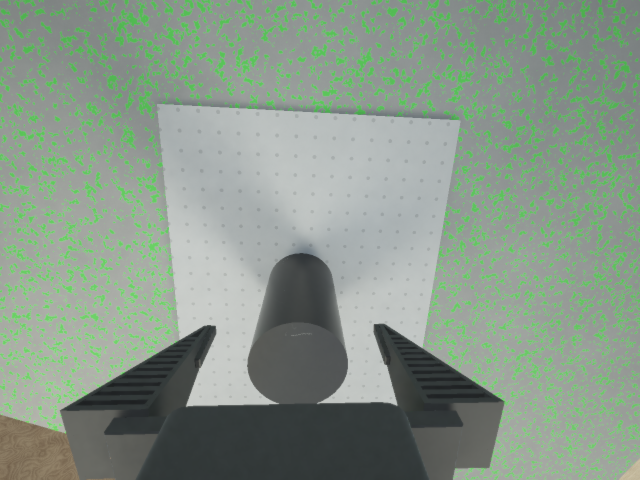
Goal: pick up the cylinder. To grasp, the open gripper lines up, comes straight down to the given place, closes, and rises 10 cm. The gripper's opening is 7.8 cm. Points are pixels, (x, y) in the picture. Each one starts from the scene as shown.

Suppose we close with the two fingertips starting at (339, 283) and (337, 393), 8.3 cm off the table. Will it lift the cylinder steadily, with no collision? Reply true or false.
false

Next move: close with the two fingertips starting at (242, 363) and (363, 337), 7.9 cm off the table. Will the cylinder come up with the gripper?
Yes

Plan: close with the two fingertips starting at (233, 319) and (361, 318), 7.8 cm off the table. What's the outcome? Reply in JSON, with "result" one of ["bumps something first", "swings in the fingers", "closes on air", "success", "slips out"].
{"result": "success"}

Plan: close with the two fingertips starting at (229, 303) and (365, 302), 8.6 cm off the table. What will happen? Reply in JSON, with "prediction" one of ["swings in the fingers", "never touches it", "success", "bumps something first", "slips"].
{"prediction": "slips"}

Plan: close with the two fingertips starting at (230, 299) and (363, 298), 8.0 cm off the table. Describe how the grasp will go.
It slips out as the fingers close.

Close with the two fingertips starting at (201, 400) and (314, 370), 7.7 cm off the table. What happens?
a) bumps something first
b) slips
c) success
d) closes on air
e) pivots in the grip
a

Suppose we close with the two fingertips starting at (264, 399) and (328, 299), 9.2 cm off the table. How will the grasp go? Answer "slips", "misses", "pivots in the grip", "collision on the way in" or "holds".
holds

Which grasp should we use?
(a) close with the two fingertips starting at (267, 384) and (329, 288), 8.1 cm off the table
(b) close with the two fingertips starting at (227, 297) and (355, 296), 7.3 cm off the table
(a)
